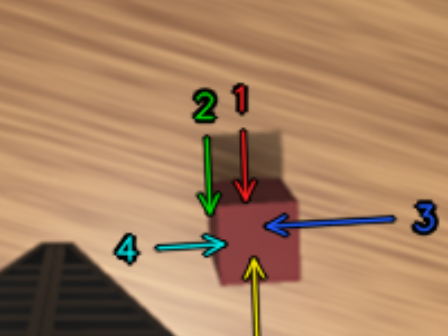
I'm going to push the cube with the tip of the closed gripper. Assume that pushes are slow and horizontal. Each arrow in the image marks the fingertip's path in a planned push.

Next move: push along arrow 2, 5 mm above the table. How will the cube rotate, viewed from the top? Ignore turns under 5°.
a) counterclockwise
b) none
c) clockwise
a
